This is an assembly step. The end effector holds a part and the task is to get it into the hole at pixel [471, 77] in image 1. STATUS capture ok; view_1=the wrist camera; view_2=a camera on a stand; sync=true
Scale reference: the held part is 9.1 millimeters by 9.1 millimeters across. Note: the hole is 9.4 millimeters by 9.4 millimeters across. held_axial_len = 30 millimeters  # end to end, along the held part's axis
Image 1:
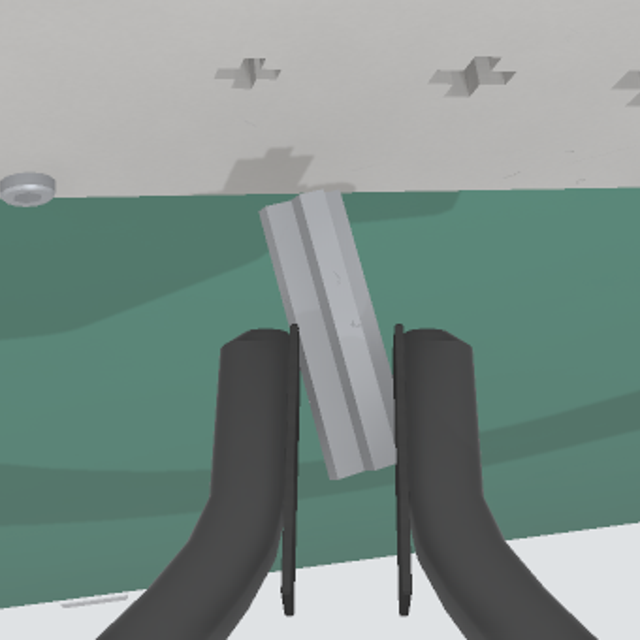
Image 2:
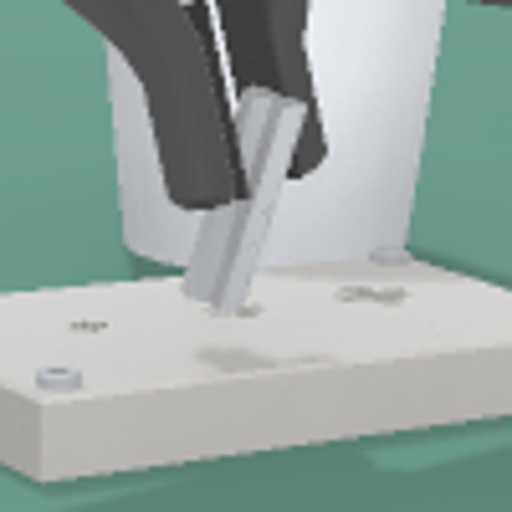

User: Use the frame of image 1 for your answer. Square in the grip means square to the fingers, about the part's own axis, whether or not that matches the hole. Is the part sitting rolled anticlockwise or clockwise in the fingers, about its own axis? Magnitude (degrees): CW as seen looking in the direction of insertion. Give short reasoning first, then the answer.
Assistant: Across its leading end, its midline runs from x=262, y=209 to x=335, y=192
Square in the fingers, that would run from x=260, y=211 to x=337, y=189
So it's rolled about 20° clockwise
Answer: clockwise, 20 degrees

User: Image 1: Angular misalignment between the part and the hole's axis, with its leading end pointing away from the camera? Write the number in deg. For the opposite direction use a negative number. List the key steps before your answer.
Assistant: If it were straight, the part would be seen about 69° from end-on
It's seen about 82° from end-on
Its back end leans 82 - 69 = 13° further from the camera, so its leading end points nearer to the camera
Answer: -13

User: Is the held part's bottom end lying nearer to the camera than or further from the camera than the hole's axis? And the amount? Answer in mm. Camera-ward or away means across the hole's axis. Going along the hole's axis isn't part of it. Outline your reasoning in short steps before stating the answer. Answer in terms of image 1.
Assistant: Image 1: leading end at x=299, y=200, hole at x=471, y=77
Image 2: leading end at x=211, y=299, hole at x=235, y=310
Let g be the gap along the axis, d the offset away from image 1's camera, and s the offset to the right in image 1
s ≈ -21.2 mm
In image 1 it looks 9.8 mm out along the axis: 0.9 g + 0.43 d + 0.04 s = 9.8
In image 2 it looks -3.3 mm across the axis (right is positive): 0.82 d + 0.57 s = -3.3
Solving: g = 6.7 mm, d = 10.7 mm
Answer: further, 10.7 mm

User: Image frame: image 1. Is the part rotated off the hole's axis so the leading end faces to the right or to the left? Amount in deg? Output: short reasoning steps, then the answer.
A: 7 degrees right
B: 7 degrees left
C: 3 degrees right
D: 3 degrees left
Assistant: Leading end at x=299, y=200
30 mm back along its center line: x=372, y=466
If it were straight, that would be at x=333, y=473
The difference has a component of 34.8 px to the right
At about 9.47 px/mm, that's 34.8 / 9.47 = 3.7 mm
Its back end leans asin(3.7 / 30) = 7° that way, so its leading end points to the left
Answer: B

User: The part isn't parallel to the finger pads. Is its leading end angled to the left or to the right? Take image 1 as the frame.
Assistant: left
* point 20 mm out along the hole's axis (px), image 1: x=508, y=253
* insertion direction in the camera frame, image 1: [-0.13, -0.88, 0.45]
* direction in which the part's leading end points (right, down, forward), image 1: [-0.27, -0.93, 0.23]
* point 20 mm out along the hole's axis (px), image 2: x=239, y=177
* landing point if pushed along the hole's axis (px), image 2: x=210, y=346
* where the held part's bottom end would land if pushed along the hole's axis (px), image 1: x=292, y=147

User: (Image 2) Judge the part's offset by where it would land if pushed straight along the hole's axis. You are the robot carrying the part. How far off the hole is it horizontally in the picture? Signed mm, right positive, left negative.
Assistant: -3.4 mm

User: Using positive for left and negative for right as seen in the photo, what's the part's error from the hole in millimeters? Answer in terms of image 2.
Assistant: +3.4 mm

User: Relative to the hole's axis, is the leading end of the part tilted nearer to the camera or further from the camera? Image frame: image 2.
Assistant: further
